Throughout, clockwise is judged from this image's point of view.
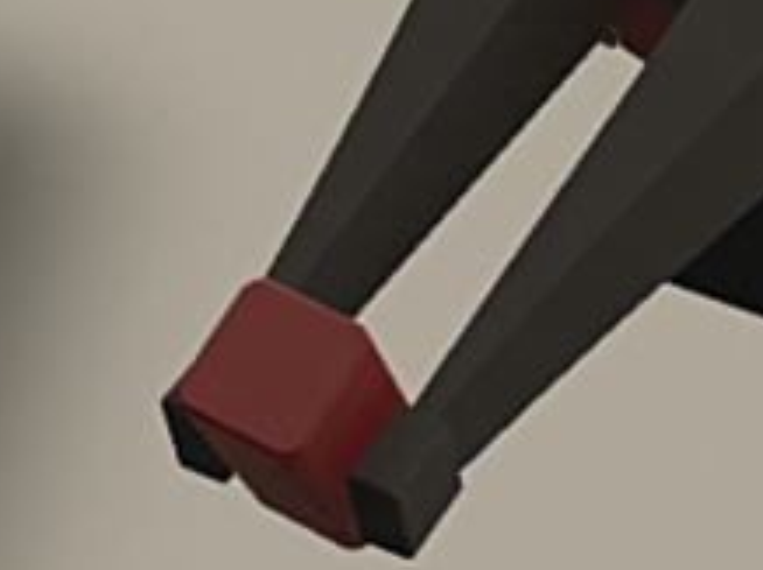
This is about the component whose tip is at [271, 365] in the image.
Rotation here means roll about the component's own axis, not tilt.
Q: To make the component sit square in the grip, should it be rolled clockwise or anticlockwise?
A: anticlockwise

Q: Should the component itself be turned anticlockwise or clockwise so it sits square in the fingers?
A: anticlockwise
